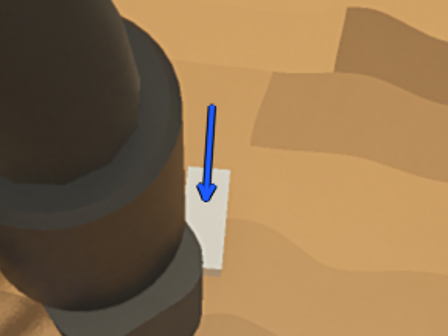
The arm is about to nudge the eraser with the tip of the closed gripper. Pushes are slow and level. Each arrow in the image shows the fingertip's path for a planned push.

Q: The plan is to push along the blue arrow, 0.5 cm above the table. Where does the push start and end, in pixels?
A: From (211, 106) to (205, 198)

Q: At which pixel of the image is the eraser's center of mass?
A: (204, 221)

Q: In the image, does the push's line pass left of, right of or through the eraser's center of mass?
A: Through it

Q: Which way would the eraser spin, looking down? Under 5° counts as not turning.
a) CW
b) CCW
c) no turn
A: c
